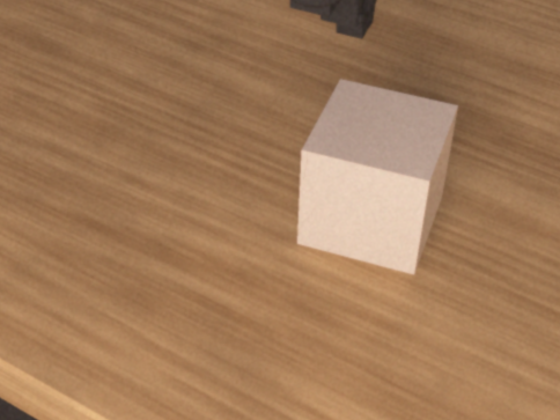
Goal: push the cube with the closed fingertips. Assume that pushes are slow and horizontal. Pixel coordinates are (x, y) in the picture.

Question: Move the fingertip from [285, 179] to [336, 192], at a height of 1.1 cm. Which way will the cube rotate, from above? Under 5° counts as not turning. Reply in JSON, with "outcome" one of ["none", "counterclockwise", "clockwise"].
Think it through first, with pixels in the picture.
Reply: In the picture, it goes mostly right.
The center of mass is at [376, 175]. Projected to the push's height, it's at [373, 202].
The push's line passes through the center of mass.
Pushing right, through the center of mass, slides it with almost no turn.
Answer: {"outcome": "none"}
